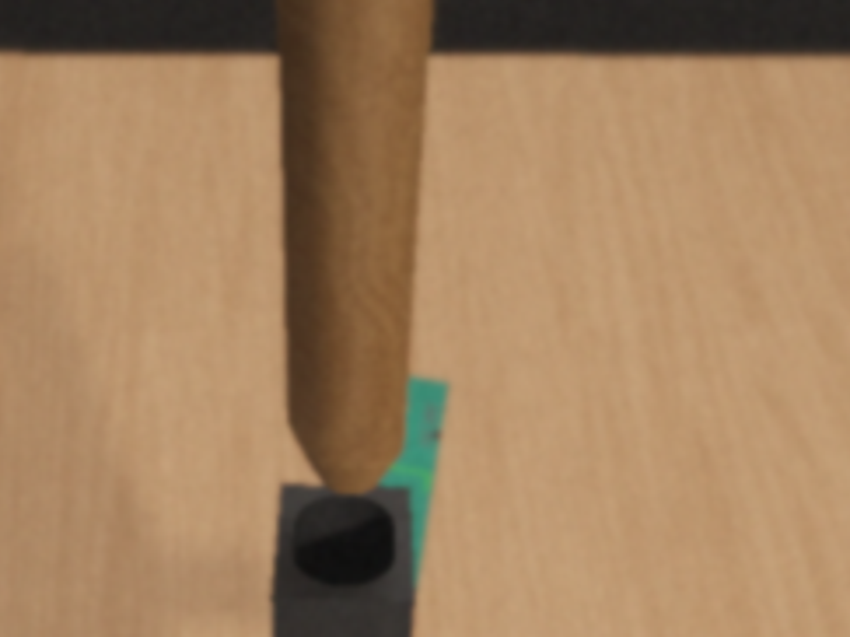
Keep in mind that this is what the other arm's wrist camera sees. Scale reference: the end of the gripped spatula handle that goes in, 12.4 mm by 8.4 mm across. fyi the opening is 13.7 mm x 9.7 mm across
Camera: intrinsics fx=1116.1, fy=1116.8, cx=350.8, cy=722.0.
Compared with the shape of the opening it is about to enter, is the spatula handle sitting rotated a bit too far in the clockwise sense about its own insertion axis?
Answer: No
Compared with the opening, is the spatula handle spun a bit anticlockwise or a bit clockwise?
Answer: anticlockwise
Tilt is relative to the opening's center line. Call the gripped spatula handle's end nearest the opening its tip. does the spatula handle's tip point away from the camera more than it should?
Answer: no
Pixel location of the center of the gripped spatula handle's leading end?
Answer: [343, 471]
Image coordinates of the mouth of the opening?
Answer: [344, 538]
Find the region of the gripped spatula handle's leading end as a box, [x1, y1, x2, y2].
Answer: [309, 449, 378, 494]
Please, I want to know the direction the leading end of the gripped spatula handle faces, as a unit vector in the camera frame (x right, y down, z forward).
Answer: [-0.02, 0.71, 0.71]
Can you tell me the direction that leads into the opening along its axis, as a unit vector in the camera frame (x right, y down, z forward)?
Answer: [-0.02, 0.67, 0.74]
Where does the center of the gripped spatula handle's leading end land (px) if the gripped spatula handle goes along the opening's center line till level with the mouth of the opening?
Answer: [342, 538]
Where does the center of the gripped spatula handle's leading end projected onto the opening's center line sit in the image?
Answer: [345, 471]
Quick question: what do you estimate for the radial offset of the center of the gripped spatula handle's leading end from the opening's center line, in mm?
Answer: 0 mm
